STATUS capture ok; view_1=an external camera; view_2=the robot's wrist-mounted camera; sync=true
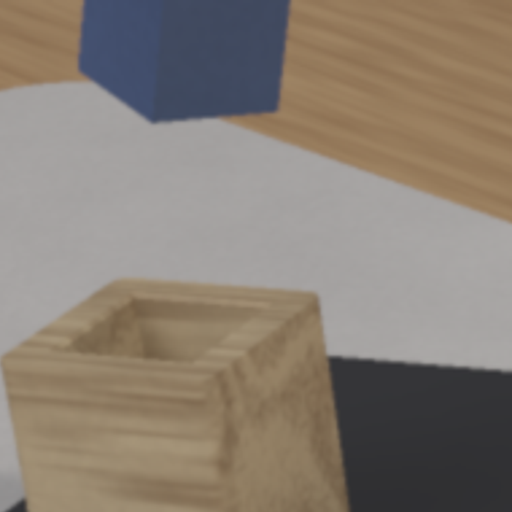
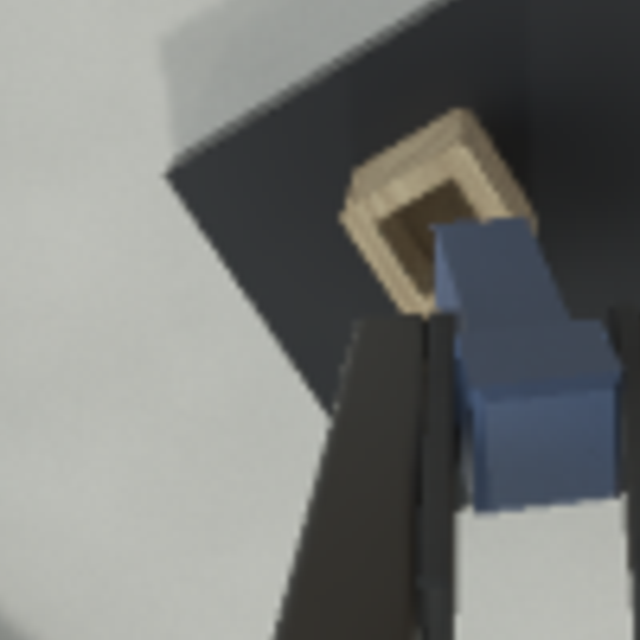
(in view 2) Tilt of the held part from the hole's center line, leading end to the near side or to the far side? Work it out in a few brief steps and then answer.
Leading end at [480, 261]
30 mm back along its center line: [541, 426]
If it were straight, that would be at [475, 374]
The difference has a component of 50.9 px to the far side
At about 11.42 px/mm, that's 50.9 / 11.42 = 4.5 mm
Its back end leans asin(4.5 / 30) = 9° that way, so its leading end points to the near side
=> Near side

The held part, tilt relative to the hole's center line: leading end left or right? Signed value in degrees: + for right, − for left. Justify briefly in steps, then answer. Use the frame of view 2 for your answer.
Leading end at [480, 261]
30 mm back along its center line: [541, 426]
If it were straight, that would be at [475, 374]
The difference has a component of 71.4 px right
At about 12.25 px/mm, that's 71.4 / 12.25 = 5.8 mm
Its back end leans asin(5.8 / 30) = 11° that way, so its leading end points left
=> -11

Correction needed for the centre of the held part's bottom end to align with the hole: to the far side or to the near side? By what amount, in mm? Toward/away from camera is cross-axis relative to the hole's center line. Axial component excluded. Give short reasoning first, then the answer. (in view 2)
View 2: leading end at [480, 261], hole at [438, 238]
View 1: leading end at [177, 91], hole at [161, 326]
Let g be the gap along the axis, d the offset away from view 2's camera, and s the offset to the right in view 2
s ≈ 4.3 mm
In view 2 it looks 1.7 mm out along the axis: 0.3 g + 0.95 d - 0.03 s = 1.7
In view 1 it looks 13.9 mm out along the axis: 0.94 g - 0.32 d + 0.12 s = 13.9
Solving: g = 13.4 mm, d = -2.3 mm
=> 2.3 mm to the far side

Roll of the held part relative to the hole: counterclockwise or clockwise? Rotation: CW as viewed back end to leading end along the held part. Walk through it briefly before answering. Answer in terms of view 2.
Across its leading end, its midline runs from [434, 265] to [525, 256]
Matched to the hole, that would run from [441, 285] to [519, 237]
So it's rolled about 29° clockwise
=> Clockwise
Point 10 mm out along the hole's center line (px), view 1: [135, 171]
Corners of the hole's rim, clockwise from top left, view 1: [54, 349], [133, 293], [266, 304], [190, 361]
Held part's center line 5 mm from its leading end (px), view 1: [185, 12]
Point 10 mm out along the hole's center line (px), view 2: [435, 268]
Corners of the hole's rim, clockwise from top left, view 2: [374, 223], [453, 176], [502, 253], [423, 298]
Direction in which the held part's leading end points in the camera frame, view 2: [-0.18, -0.45, 0.87]
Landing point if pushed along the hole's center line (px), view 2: [482, 221]
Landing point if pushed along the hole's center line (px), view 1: [210, 299]

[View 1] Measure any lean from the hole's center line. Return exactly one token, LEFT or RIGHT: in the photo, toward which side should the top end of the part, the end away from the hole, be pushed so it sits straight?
LEFT
